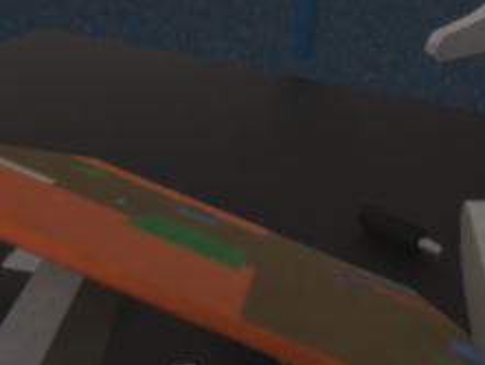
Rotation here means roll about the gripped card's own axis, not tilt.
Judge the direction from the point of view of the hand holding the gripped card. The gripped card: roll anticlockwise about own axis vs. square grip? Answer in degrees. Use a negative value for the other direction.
-20
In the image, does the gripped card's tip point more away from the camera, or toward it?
Away
